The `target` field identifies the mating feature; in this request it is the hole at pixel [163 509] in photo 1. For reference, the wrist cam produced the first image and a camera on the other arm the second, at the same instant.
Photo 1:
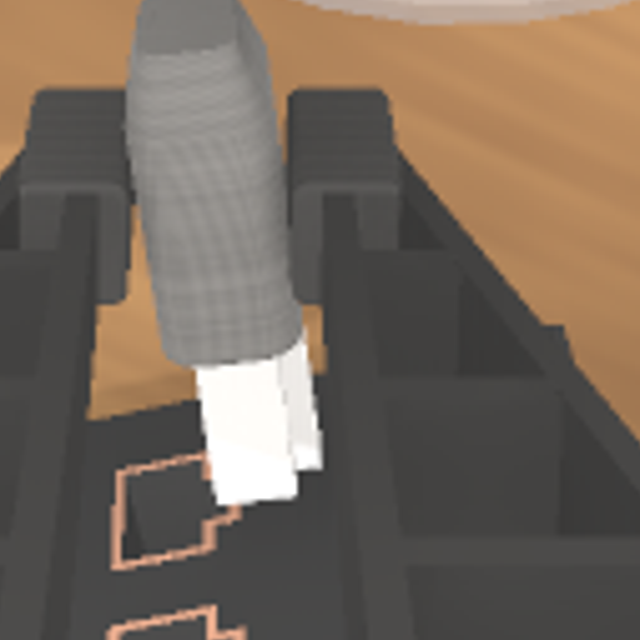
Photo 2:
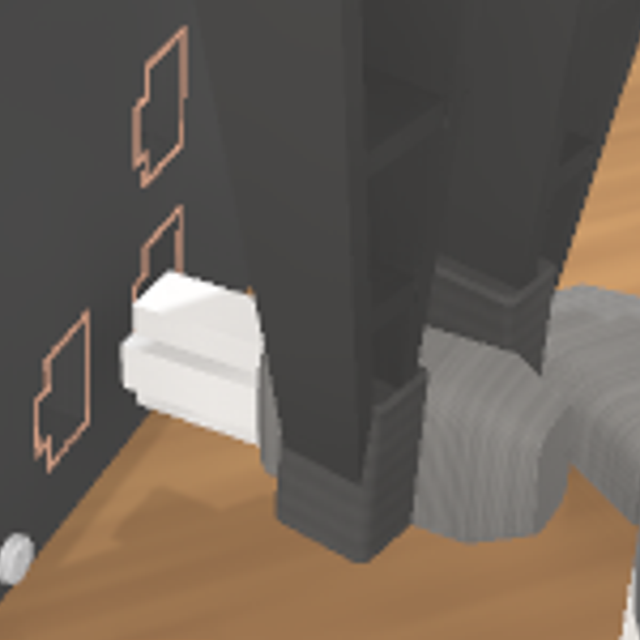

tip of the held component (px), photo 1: (255, 457)
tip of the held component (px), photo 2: (150, 336)
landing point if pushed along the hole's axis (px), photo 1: (263, 488)
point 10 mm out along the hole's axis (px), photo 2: (253, 307)
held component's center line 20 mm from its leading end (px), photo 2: (334, 397)

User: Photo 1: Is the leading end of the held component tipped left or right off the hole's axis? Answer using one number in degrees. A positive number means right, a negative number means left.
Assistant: -4
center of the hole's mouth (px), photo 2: (161, 280)
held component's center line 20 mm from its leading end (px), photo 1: (224, 255)
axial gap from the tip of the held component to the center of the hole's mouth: 3.1 mm

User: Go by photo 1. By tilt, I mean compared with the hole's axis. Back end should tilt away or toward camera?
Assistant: away
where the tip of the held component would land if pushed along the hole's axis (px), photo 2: (122, 327)

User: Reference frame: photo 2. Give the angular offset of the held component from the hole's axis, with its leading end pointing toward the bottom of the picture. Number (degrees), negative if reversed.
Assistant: -1

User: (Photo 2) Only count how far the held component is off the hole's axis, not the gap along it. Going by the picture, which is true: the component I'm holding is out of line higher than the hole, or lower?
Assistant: lower
